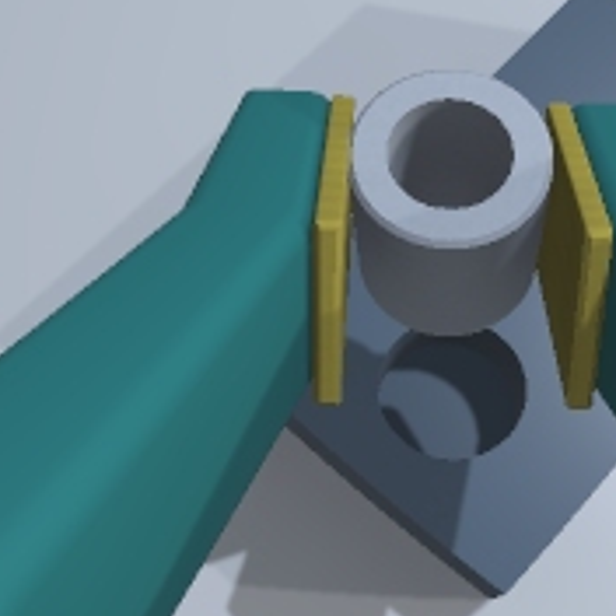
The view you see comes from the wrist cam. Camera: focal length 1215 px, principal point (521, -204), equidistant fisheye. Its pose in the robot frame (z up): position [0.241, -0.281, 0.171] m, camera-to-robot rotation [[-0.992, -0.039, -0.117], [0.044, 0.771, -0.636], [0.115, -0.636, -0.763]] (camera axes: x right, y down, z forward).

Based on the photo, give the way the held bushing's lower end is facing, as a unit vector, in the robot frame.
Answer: [-0.05, 0.10, -0.99]

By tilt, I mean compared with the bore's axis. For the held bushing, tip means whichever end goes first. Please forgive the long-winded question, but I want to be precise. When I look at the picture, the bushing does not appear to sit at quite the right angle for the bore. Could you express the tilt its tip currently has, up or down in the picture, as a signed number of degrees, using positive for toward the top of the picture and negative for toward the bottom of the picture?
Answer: -6°

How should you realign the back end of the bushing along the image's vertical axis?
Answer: Tilt it down

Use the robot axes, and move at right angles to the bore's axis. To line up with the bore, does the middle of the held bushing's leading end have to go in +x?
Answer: no

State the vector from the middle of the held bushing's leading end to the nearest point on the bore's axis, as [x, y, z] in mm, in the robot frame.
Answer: [-2.4, 7.2, 0.0]

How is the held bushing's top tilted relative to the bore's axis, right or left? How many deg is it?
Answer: 3° left

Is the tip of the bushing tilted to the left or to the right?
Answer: The tip is tilted to the right.

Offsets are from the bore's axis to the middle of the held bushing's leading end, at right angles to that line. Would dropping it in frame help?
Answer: Yes

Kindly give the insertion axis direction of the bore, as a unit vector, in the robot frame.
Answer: [0.00, 0.00, -1.00]

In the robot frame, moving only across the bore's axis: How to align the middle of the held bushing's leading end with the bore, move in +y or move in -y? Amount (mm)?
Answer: 7 mm +y
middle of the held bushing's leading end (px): (447, 254)
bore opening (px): (452, 388)
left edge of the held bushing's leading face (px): (359, 251)
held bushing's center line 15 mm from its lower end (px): (449, 188)
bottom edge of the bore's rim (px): (450, 459)
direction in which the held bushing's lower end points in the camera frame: [-0.06, 0.71, 0.70]
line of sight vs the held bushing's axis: 24°

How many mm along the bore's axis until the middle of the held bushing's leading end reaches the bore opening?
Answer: Can't tell exactly from nearly end-on: probably 28 to 45 mm. A look from the side would help.
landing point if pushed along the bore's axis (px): (431, 333)
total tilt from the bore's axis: 7°
